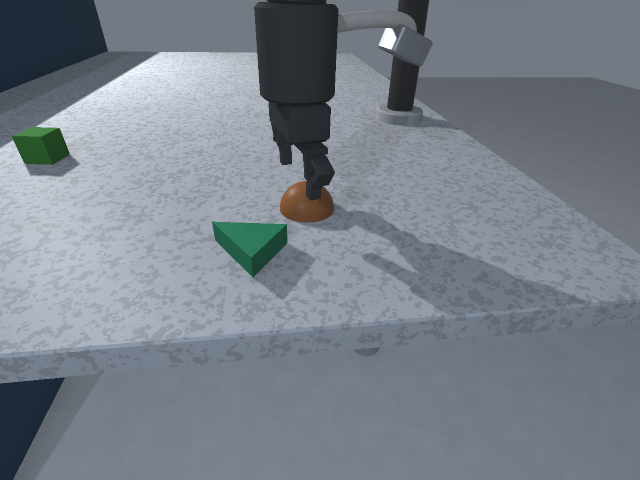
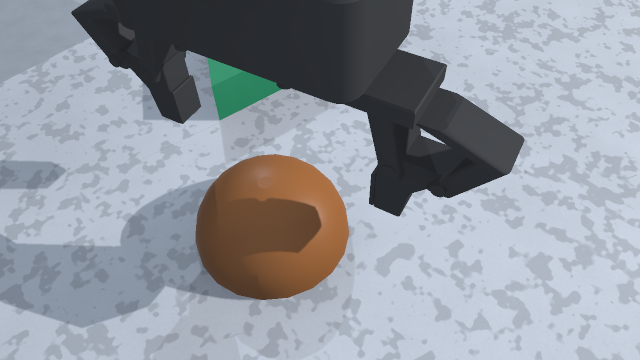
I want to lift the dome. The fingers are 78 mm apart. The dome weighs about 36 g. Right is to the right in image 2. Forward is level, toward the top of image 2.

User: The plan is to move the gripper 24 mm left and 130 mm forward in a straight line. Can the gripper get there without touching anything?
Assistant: Yes.
